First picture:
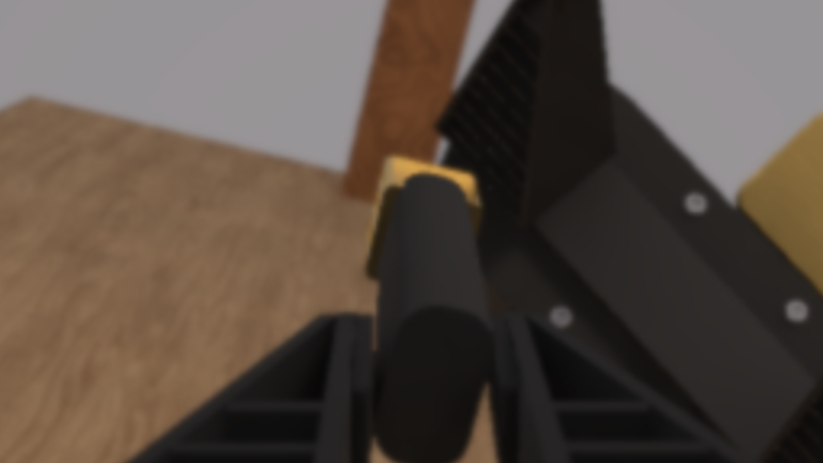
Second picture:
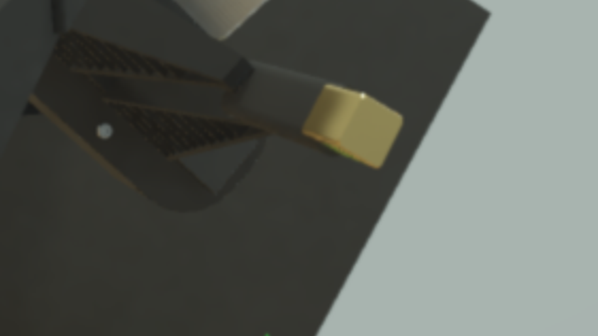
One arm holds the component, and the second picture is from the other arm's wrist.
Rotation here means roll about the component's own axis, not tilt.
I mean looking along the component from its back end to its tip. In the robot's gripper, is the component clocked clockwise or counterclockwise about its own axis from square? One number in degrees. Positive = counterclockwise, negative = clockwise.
-14
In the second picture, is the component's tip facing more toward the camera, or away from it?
toward
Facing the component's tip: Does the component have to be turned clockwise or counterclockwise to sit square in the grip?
clockwise
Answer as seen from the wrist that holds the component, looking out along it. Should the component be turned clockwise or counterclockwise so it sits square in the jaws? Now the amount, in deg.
14° counterclockwise
